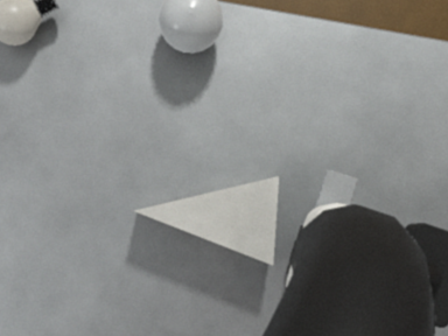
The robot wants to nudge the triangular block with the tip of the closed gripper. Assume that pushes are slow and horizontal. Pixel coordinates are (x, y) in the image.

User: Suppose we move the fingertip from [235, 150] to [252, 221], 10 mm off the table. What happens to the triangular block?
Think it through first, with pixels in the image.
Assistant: In the image, it goes mostly down.
The center of mass is at [227, 217].
The push's line passes right of the center of mass.
Pushing down, right of the center of mass, turns it clockwise.
Answer: It slides, and turns clockwise by about 40° (seen from above).
